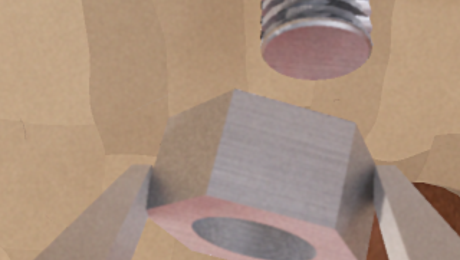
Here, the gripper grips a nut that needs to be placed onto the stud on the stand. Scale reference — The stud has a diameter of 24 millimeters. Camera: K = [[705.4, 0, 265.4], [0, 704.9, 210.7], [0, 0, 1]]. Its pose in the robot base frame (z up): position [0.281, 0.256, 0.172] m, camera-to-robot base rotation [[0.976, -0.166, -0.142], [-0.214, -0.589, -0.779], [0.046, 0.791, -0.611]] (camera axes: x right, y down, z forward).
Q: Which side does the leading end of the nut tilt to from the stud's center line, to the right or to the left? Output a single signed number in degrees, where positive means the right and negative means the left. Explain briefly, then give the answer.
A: Leading end at [276, 146]
20 mm back along its center line: [254, 239]
If it were straight, that would be at [275, 242]
The difference has a component of 21.5 px to the left
At about 5.21 px/mm, that's 21.5 / 5.21 = 4.1 mm
Its rear end leans asin(4.1 / 20) = 12° that way, so its leading end points to the right
Answer: 12
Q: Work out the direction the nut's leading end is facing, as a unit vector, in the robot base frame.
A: [0.32, 0.25, -0.91]
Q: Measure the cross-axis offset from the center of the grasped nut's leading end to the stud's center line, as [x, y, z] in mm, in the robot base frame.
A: [8.2, -0.4, 0.9]
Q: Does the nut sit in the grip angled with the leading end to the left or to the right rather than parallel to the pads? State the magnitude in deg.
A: 12° right
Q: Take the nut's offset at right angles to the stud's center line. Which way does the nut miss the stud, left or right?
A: left
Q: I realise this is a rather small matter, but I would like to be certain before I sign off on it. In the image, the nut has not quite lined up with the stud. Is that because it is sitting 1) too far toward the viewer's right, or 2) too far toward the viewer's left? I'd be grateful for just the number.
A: 2
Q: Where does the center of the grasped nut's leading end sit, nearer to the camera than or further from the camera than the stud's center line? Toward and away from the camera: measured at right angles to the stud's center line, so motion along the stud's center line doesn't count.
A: Further
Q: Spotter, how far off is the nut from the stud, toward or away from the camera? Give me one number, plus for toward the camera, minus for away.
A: -1.1 mm
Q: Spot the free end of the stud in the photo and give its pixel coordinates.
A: [316, 54]
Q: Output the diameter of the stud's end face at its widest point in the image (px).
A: 105
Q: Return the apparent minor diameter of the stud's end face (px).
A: 55
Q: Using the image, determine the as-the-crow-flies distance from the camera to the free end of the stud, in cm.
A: 15.0 cm
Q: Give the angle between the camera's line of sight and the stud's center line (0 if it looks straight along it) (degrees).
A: 59
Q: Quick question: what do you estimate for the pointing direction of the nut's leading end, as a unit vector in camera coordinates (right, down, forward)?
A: [0.22, -0.92, 0.32]
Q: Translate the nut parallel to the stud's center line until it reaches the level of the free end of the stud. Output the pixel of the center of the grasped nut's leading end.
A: [277, 57]
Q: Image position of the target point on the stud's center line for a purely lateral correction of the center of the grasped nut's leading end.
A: [317, 143]
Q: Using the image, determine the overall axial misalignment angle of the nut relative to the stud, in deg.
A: 12
